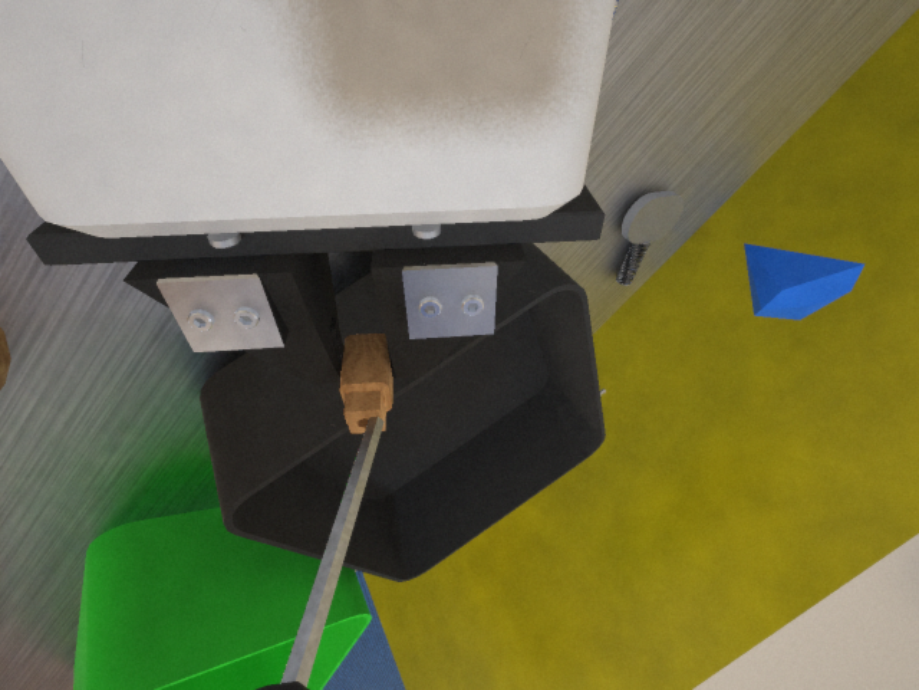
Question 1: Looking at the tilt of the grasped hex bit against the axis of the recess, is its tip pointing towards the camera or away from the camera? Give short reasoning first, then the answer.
If it were straight, the grasped hex bit would be seen about 57° from end-on
It's seen about 45° from end-on
Its tail end leans 57 - 45 = 12° towards the camera, so its tip points away from the camera
Answer: Away
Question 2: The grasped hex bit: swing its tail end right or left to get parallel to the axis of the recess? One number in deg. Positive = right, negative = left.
11
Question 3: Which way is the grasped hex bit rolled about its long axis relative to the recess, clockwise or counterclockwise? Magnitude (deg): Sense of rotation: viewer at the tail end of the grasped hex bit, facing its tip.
Unclear from this view: probably between 38° clockwise and 2° clockwise. I'd look again from closer, or from another side.
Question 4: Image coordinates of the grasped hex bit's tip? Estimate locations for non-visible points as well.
(376, 421)
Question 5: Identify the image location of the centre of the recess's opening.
(365, 423)
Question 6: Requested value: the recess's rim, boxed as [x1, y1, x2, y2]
[356, 418, 373, 427]
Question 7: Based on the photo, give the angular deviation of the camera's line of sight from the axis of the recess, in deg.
57°
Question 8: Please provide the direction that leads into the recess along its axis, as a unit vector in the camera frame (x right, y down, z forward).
[-0.10, -0.75, 0.66]
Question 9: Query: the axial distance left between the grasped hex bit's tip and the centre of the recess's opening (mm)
0.6 mm
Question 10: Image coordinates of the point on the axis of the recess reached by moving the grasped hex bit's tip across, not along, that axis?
(365, 425)
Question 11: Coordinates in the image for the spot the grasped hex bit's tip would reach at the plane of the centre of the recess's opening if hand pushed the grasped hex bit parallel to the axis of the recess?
(376, 419)
